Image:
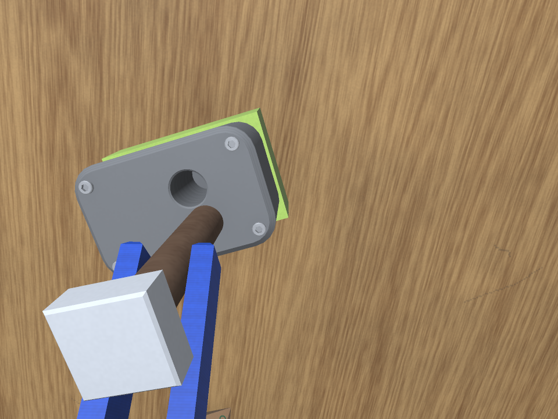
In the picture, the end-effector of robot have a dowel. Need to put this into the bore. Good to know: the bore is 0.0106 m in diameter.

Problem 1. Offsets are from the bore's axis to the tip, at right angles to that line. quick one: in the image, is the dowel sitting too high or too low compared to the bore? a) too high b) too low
b
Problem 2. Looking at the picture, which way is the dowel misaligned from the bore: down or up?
Down
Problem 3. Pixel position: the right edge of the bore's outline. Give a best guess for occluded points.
[206, 189]
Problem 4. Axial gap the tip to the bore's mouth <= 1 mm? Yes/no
no
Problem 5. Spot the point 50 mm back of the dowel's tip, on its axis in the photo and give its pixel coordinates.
[134, 319]
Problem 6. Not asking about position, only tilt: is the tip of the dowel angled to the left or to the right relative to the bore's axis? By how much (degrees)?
right, 1.6°
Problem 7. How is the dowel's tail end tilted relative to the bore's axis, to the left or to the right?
left
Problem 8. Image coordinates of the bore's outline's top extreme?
[187, 170]
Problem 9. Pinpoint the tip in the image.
[206, 221]
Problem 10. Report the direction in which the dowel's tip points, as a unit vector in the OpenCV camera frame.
[0.07, -0.30, 0.95]
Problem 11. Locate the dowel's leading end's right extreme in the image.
[220, 221]
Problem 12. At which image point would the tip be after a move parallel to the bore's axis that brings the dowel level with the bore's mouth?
[209, 217]
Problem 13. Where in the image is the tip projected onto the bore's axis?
[185, 191]
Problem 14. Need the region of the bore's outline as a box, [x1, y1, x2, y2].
[169, 171, 206, 207]
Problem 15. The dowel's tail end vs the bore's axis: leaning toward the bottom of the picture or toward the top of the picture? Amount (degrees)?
down, 2.5°
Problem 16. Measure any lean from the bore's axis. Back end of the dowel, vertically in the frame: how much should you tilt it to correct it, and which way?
2.5°, up
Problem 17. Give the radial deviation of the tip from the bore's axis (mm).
10.2 mm
